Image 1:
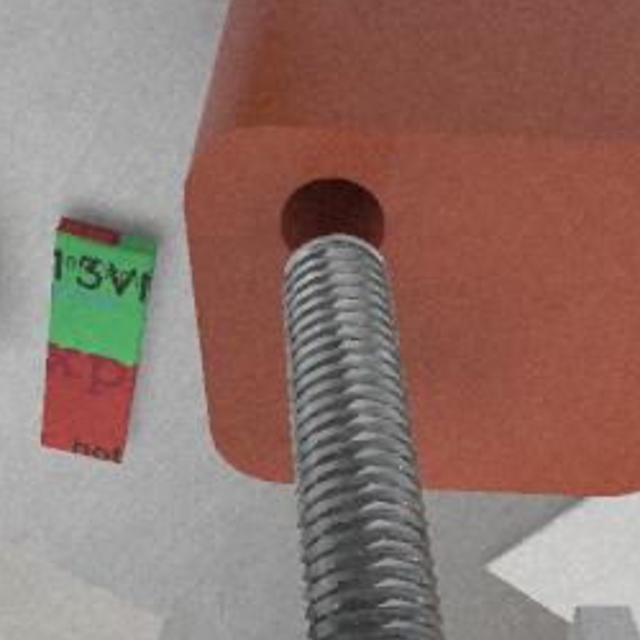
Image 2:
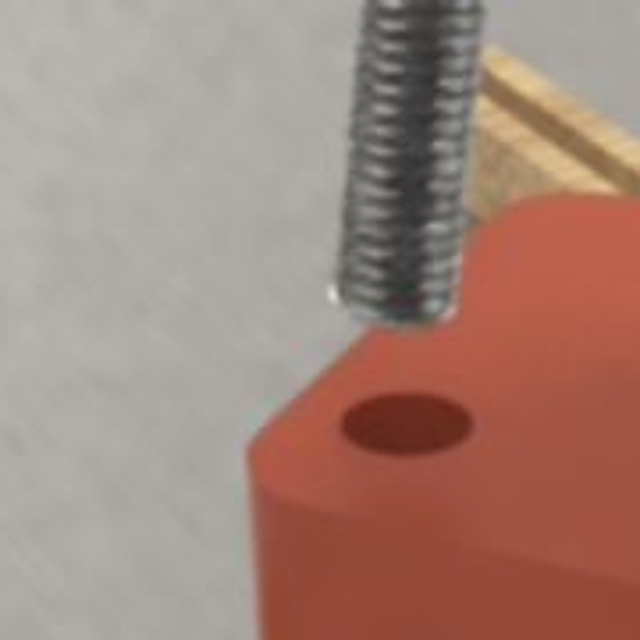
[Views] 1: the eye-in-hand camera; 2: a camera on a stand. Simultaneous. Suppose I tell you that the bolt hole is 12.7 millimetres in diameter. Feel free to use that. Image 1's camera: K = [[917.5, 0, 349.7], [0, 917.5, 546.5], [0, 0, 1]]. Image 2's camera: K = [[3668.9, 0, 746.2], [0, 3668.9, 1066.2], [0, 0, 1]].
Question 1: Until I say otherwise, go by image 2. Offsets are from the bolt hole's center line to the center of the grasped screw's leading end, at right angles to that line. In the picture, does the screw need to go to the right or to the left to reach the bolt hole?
It needs to go to the right.
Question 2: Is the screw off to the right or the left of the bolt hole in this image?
The left
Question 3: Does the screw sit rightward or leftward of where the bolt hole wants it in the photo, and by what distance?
Leftward, 1.0 mm
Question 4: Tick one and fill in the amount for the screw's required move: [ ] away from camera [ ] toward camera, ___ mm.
Toward camera, 1.2 mm
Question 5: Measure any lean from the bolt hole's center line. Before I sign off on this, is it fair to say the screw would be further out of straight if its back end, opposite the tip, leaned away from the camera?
Yes
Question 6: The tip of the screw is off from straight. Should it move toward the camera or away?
away
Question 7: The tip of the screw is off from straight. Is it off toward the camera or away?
toward
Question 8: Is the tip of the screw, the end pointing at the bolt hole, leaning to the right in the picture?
No
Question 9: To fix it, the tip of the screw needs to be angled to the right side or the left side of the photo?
It needs to be angled to the right side.
